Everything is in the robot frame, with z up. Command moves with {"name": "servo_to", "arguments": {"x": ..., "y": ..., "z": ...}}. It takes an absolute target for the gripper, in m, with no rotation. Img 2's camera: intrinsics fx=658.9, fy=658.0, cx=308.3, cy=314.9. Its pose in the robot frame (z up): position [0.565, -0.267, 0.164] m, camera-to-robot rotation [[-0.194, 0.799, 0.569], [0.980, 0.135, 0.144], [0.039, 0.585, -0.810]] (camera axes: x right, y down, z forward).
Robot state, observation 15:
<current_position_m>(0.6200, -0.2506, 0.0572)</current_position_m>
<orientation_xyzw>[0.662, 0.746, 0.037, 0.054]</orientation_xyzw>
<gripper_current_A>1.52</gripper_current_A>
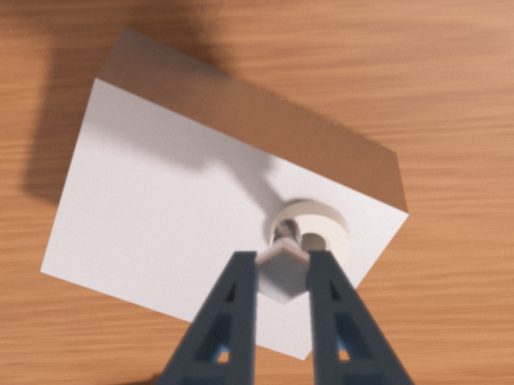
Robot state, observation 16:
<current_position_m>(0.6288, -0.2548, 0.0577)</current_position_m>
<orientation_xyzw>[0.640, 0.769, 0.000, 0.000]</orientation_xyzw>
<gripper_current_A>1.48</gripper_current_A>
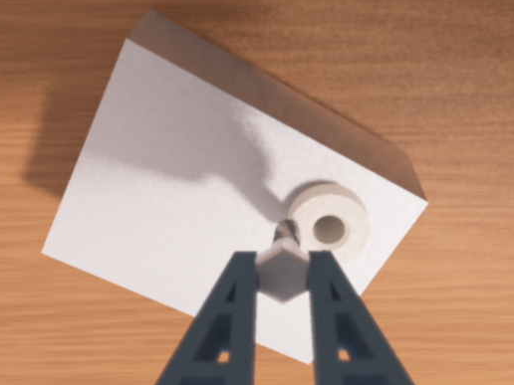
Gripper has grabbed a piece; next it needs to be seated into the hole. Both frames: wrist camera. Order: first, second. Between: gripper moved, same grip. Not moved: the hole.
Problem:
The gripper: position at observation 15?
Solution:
(0.6200, -0.2506, 0.0572)
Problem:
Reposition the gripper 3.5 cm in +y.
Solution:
{"name": "servo_to", "arguments": {"x": 0.6288, "y": -0.2198, "z": 0.0577}}
